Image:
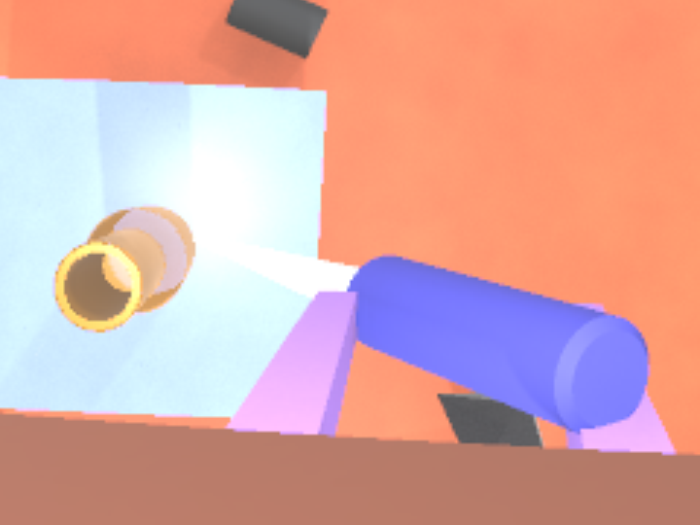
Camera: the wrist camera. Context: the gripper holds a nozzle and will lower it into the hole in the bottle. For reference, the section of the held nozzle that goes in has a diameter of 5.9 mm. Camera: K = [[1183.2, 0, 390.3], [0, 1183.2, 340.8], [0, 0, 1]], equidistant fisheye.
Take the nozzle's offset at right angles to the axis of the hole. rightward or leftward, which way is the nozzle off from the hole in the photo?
rightward
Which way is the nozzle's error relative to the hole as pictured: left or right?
Right
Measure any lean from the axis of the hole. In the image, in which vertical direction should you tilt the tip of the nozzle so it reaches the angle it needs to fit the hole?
Down
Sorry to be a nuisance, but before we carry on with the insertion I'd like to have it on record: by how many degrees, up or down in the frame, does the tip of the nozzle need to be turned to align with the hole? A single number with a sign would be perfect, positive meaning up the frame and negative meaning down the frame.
-5°
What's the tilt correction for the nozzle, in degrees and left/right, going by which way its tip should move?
22° right
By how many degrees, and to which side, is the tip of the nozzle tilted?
22° to the left
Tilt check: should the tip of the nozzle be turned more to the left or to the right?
right
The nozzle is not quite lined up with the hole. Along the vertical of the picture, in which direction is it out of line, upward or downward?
Upward
